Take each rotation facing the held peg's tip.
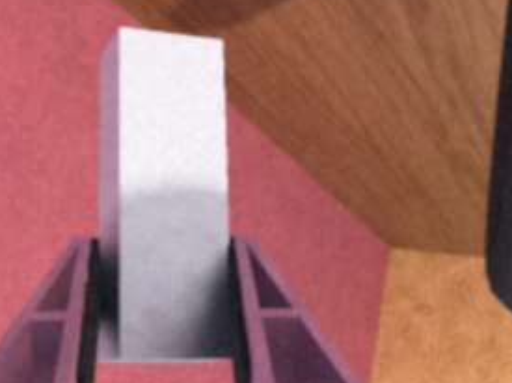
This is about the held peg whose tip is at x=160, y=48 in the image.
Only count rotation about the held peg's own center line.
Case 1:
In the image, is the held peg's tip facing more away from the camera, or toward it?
Away
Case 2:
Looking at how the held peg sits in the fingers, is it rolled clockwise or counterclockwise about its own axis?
Counterclockwise
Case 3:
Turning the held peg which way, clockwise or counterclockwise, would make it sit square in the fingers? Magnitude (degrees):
Clockwise, 19 degrees
